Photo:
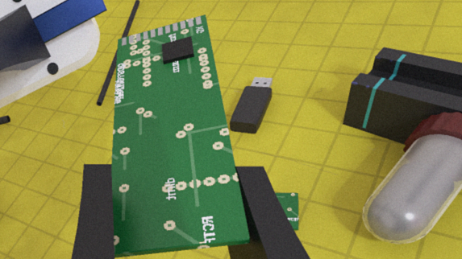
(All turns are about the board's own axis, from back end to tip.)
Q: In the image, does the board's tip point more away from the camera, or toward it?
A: away
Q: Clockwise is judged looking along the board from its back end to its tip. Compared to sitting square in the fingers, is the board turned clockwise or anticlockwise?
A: anticlockwise
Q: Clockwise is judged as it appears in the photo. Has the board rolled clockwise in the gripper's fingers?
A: no
